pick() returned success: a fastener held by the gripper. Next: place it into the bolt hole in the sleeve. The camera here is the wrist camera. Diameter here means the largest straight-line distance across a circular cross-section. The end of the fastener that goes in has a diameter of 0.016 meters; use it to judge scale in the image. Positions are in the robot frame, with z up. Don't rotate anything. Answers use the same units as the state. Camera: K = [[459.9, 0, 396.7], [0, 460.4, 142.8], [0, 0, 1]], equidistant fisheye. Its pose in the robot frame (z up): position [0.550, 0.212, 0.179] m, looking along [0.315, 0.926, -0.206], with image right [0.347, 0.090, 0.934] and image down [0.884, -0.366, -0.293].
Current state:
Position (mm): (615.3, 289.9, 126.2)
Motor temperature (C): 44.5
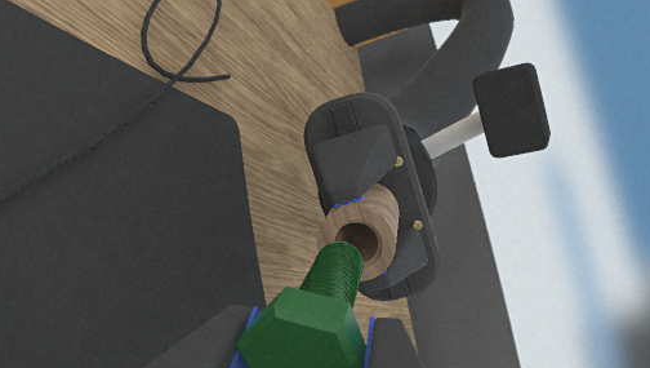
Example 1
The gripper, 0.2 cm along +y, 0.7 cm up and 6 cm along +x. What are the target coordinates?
(675.3, 291.9, 133.2)
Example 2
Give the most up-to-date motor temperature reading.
44.5 C
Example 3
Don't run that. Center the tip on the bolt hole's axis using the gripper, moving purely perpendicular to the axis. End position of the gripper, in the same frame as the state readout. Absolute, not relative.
(616.9, 289.9, 128.5)
